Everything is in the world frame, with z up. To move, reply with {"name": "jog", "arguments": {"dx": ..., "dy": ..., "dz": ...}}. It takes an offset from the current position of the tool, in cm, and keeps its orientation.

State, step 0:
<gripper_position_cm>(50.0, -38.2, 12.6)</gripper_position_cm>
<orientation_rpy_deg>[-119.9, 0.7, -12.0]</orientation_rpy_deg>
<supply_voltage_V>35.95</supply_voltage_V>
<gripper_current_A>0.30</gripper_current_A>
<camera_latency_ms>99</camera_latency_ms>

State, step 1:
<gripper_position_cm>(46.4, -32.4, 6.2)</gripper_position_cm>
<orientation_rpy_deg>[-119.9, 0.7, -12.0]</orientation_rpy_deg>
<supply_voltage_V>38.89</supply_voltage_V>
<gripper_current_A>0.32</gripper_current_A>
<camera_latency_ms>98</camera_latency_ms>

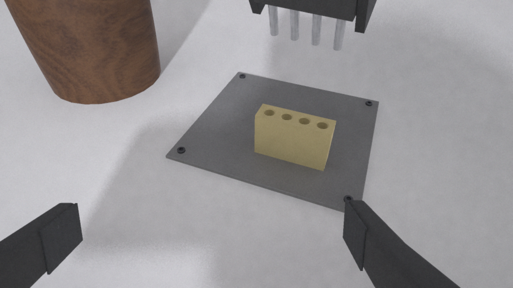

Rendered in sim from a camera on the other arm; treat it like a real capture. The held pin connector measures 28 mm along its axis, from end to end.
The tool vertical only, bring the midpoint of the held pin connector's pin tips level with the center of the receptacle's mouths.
{"name": "jog", "arguments": {"dx": 0.0, "dy": 0.0, "dz": -3.6}}

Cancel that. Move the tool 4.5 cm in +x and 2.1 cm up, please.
{"name": "jog", "arguments": {"dx": 4.5, "dy": 0.0, "dz": 2.1}}

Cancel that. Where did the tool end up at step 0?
(50.0, -38.2, 12.6)

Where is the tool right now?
(46.4, -32.4, 6.2)
